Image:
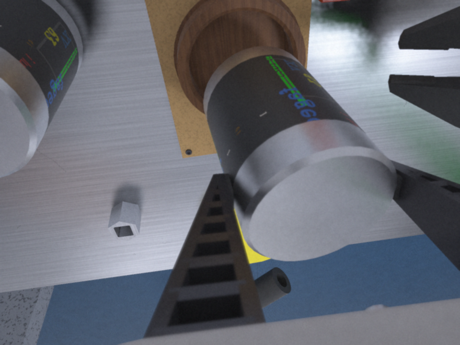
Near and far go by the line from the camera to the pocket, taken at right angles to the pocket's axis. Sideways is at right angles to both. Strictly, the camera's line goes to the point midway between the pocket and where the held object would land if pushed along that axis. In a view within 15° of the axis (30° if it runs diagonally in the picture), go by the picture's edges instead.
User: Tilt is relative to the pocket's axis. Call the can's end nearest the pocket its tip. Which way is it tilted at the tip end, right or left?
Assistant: left

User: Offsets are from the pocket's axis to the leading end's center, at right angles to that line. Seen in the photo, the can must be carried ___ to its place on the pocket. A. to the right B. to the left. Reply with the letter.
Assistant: B

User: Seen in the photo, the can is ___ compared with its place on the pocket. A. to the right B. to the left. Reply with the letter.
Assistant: A

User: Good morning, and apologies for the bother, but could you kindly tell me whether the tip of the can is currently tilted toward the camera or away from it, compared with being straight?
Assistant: Toward

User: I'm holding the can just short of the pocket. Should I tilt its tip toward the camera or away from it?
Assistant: Away from the camera.

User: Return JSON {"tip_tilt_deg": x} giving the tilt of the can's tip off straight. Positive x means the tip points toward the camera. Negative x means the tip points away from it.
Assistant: {"tip_tilt_deg": 2}

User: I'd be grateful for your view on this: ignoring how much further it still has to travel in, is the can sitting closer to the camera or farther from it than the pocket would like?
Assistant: farther

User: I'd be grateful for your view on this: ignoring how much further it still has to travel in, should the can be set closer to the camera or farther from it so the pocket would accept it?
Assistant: closer

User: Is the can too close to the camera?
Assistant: No.
